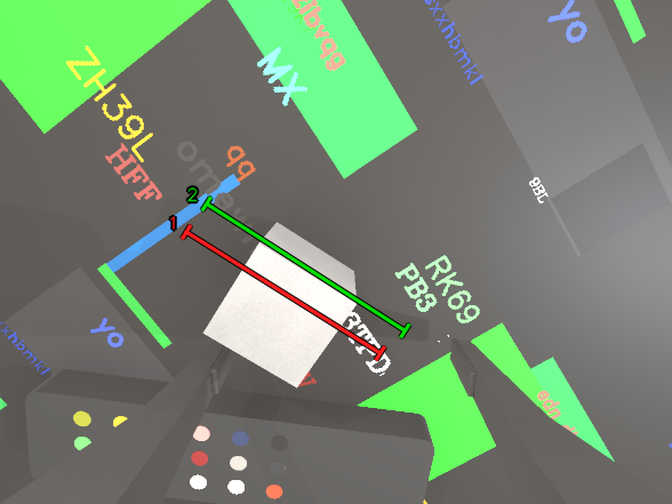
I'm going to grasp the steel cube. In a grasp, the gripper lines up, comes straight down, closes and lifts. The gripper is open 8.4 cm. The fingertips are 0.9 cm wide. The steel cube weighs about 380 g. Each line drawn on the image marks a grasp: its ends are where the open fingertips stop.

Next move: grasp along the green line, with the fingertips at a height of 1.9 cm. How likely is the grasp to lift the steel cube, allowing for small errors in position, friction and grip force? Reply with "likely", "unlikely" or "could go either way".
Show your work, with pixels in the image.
Open fingertips: [206, 203] and [405, 330]
Way in: clear.
The fingers overlap it by 1.7 cm from their tips.
Width at the pads: 3.5 cm
Once gripped, the pads press on it head-on.
Weight: about 380 g
Center of mass: [286, 299], 1.6 cm horizontally from the middle of where it's gripped
The pads can hold that.
Answer: likely
